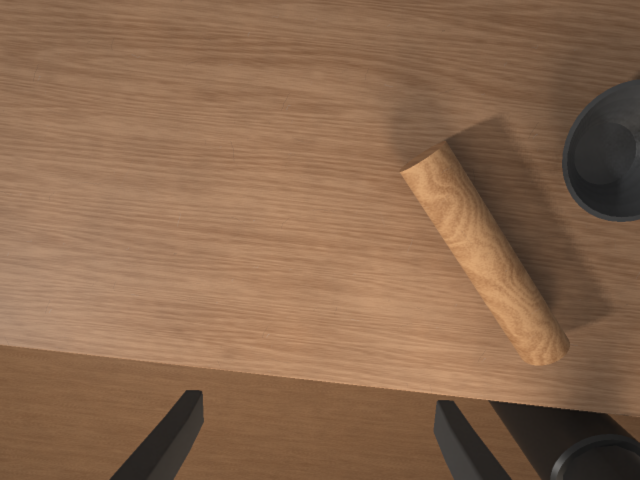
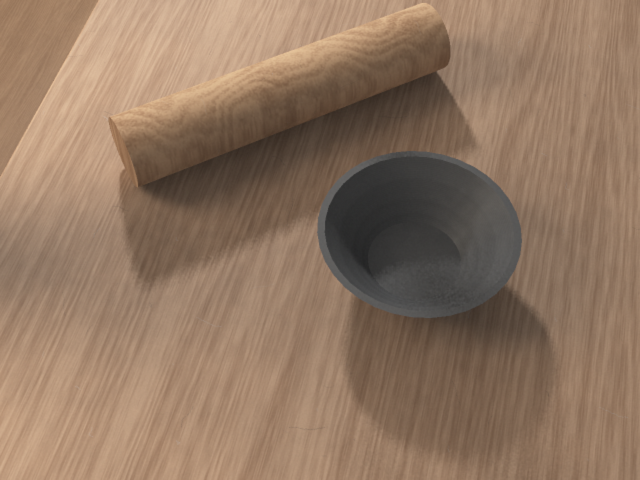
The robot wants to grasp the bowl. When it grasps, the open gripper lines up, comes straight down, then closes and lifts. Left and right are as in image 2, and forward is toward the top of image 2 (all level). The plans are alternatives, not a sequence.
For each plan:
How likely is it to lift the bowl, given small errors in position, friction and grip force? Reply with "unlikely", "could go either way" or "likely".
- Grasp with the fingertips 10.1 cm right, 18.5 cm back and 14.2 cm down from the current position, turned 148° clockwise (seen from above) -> unlikely
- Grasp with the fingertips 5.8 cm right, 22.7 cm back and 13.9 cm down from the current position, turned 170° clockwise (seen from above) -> likely
